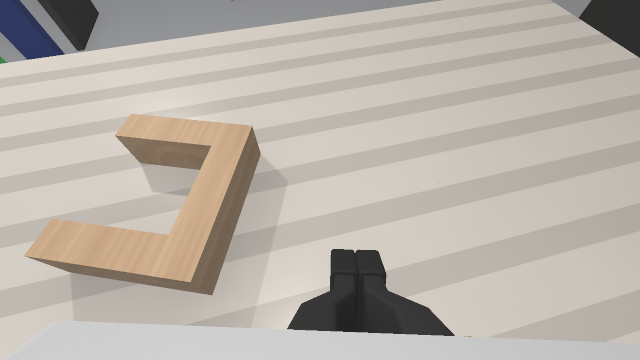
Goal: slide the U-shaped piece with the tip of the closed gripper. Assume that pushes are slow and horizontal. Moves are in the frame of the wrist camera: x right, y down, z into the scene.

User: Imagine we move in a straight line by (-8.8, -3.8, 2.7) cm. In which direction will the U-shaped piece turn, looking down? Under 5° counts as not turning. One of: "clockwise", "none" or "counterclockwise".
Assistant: none

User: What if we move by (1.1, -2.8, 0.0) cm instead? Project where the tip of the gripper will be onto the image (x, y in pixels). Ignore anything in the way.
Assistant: (382, 205)

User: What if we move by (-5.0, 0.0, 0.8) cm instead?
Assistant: (229, 272)

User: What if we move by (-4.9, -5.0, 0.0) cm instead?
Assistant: (224, 147)
